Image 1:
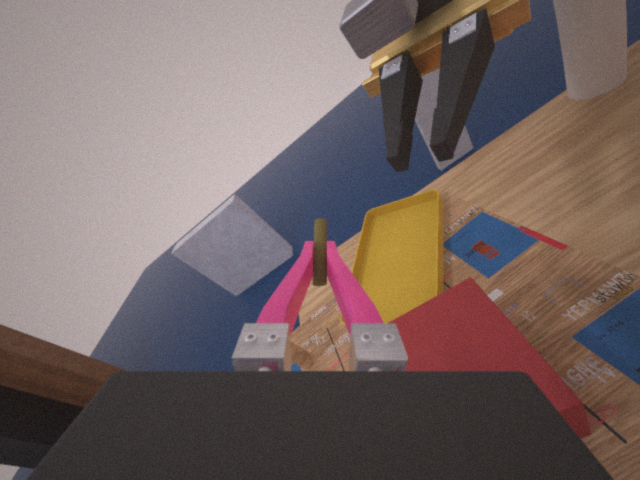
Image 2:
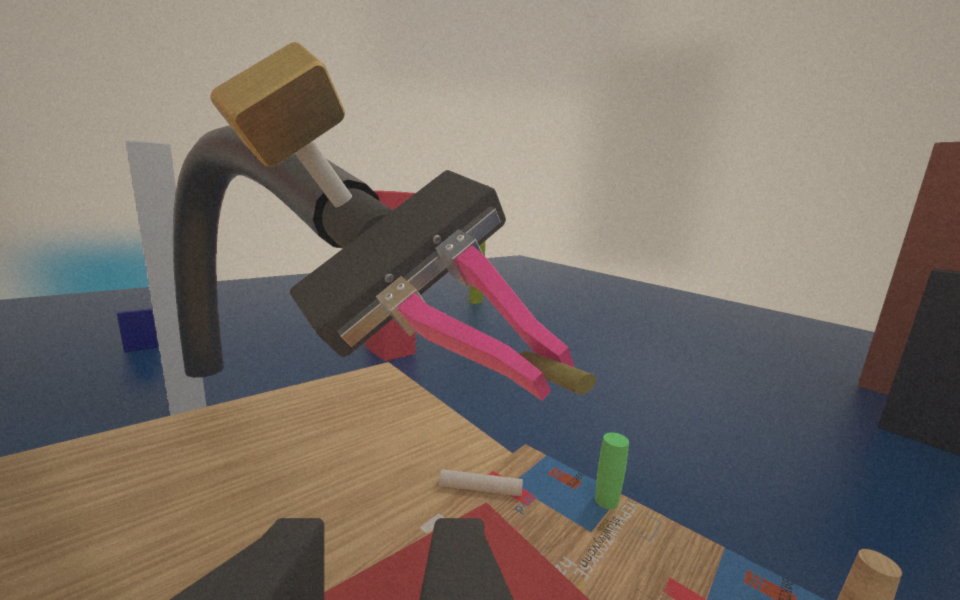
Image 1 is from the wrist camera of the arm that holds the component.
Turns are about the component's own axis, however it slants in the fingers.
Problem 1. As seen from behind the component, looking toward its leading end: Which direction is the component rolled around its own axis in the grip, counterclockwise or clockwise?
Counterclockwise
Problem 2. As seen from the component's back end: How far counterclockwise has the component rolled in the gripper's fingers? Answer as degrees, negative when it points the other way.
8
